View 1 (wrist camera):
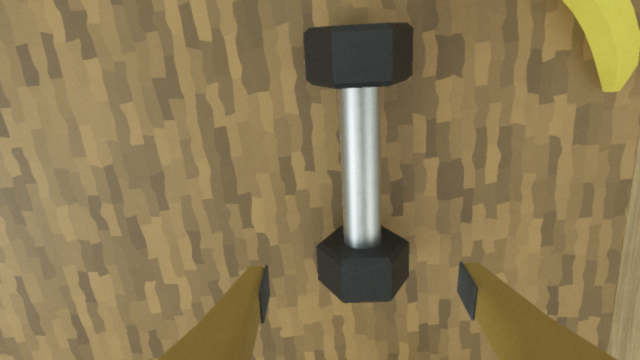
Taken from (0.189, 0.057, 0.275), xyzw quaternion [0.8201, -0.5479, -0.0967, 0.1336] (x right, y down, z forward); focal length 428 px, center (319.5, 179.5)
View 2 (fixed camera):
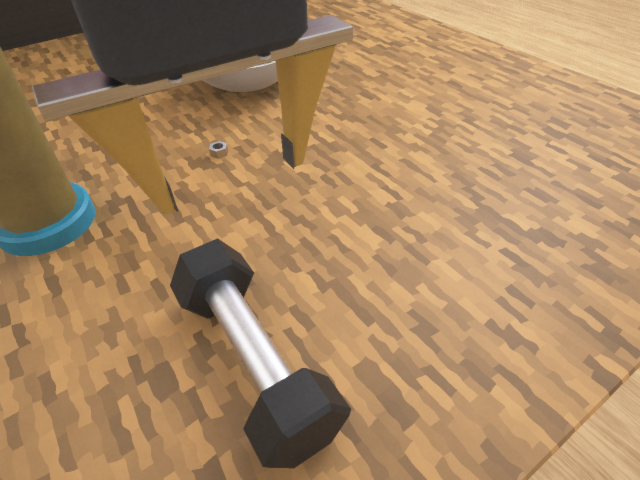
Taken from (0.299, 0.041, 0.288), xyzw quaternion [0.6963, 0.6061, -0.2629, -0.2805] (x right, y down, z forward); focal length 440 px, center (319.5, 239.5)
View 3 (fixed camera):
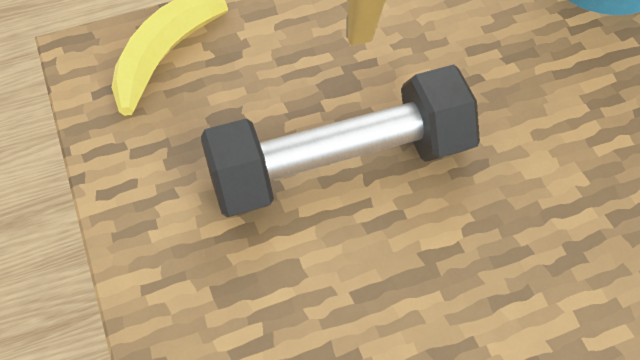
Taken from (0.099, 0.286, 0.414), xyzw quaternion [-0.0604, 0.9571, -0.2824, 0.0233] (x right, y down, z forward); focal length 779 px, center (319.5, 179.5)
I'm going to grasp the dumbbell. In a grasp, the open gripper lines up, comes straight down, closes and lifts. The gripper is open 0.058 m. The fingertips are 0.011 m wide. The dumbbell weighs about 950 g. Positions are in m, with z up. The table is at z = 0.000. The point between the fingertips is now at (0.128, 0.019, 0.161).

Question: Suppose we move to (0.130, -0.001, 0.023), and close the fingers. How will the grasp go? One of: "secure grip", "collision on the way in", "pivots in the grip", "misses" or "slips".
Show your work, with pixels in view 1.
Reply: Open fingertips: (328, 165) and (423, 163)
Their height above the table: 0.023 m
Way in: clear.
The fingers overlap it by 0.015 m from their tips.
Width at the pads: 0.023 m
Once gripped, the pads press on it head-on.
Weight: about 950 g
Center of mass: (360, 166), 0.001 m horizontally from the middle of where it's gripped
The pads can hold that.
Answer: secure grip

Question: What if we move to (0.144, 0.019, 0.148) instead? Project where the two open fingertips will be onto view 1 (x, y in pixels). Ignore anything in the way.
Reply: (291, 218) and (469, 214)

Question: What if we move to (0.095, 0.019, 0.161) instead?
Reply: (235, 358) and (410, 356)

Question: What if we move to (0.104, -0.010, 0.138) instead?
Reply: (325, 323) and (478, 321)

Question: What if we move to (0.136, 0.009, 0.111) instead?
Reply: (313, 205) and (453, 202)
